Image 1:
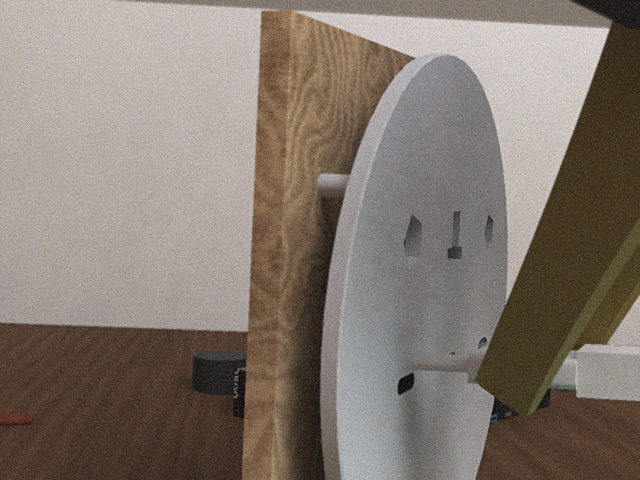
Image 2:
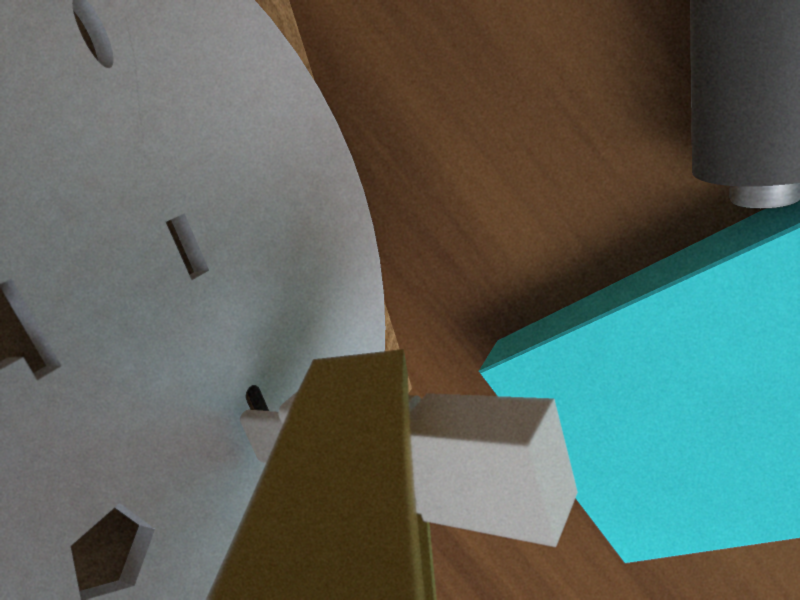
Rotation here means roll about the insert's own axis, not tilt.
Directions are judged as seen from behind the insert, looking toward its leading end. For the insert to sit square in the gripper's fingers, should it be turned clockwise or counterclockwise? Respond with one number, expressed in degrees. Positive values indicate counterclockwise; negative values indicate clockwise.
4

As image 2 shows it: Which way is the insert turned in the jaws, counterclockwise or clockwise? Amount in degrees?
clockwise, 4 deg

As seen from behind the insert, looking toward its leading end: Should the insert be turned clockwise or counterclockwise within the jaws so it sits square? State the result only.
counterclockwise
